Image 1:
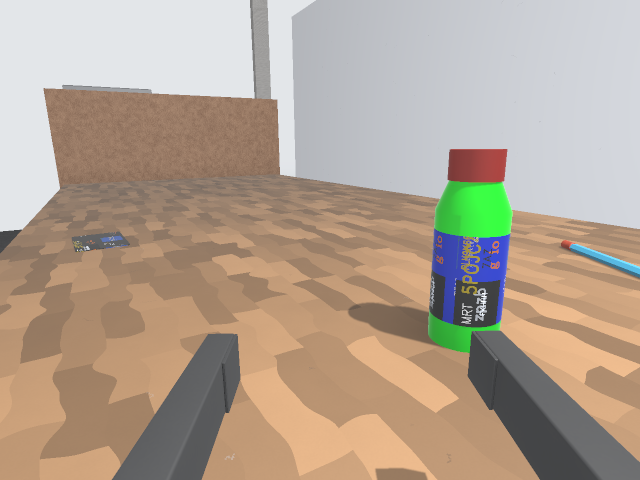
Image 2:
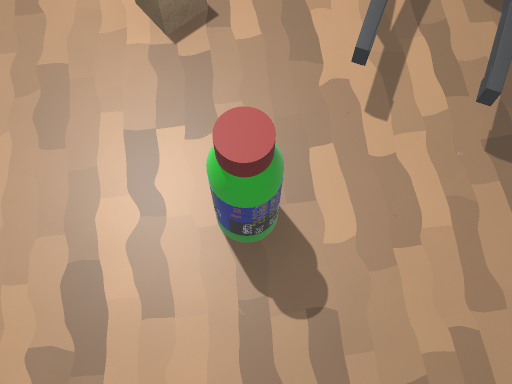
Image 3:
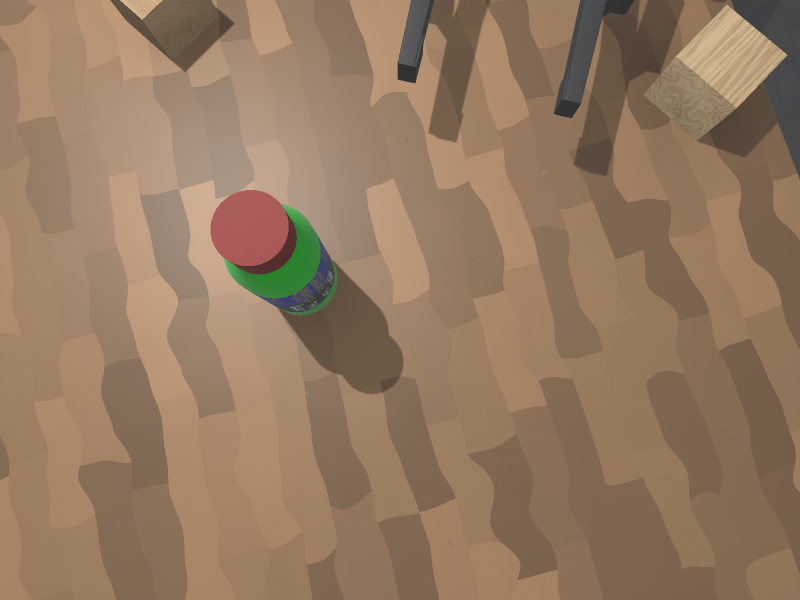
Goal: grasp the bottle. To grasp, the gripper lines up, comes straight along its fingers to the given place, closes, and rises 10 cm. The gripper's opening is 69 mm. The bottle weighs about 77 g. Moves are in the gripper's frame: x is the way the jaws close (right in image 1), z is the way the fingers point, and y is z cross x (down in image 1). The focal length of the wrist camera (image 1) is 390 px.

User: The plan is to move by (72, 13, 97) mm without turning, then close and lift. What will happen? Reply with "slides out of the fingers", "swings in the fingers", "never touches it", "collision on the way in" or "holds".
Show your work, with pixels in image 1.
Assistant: Open fingertips: (407, 282) and (532, 281)
Their height above the table: 35 mm
Way in: clear.
The fingers overlap it by 14 mm from their tips.
Width at the pads: 36 mm
Once gripped, the pads press on it about 20° from head-on.
Weight: about 77 g
Center of mass: (468, 257)
The pads can hold that.
Answer: holds

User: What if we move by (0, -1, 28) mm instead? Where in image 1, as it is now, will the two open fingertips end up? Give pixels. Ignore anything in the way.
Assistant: (254, 314) and (440, 312)

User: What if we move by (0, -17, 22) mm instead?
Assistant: (249, 279) and (450, 277)
